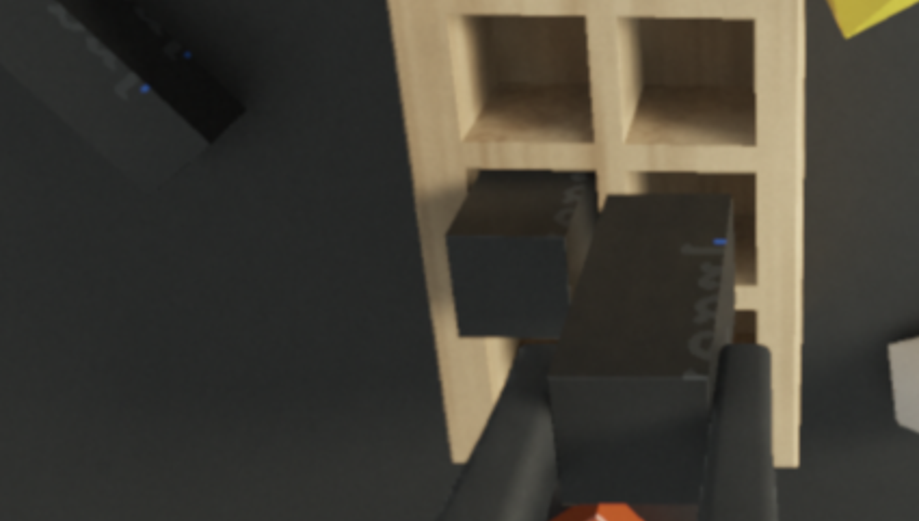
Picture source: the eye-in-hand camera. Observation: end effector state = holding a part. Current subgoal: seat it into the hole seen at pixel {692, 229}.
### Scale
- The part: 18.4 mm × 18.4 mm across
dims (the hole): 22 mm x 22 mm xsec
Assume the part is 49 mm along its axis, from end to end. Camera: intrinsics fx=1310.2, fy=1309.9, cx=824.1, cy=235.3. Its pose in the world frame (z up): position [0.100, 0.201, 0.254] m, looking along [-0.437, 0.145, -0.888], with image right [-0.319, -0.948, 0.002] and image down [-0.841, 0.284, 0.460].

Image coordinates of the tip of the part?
(672,248)
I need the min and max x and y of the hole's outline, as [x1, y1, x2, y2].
[624, 170, 757, 286]
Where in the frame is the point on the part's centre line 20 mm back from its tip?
(658,316)
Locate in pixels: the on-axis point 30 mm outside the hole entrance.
(675,320)
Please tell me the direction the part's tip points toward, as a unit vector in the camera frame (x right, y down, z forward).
[-0.01, -0.46, 0.89]
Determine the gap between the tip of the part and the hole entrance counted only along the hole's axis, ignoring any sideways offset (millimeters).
25.2
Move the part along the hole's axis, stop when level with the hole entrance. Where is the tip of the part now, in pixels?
(688,177)
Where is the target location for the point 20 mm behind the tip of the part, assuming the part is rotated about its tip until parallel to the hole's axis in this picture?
(658,316)
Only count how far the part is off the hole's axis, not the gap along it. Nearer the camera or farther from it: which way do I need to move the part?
Farther from it.
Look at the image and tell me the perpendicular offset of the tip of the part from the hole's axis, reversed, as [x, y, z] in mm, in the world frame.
[-9.4, 2.8, 0.0]
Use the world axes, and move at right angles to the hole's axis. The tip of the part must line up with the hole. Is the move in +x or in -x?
-x
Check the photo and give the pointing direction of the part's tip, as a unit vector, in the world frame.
[0.00, 0.00, -1.00]
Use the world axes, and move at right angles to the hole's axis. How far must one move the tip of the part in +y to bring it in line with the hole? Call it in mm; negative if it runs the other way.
2.8
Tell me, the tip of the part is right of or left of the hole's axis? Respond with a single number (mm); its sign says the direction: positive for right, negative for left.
-2.5
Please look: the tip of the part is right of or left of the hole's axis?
left
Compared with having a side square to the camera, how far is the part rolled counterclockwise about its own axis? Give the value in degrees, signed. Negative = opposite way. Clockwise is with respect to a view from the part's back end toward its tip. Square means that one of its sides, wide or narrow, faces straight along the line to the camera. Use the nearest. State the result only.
13
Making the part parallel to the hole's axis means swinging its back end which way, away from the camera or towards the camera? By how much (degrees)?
0°
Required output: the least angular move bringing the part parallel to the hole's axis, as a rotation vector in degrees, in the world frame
[0, 0, 0]
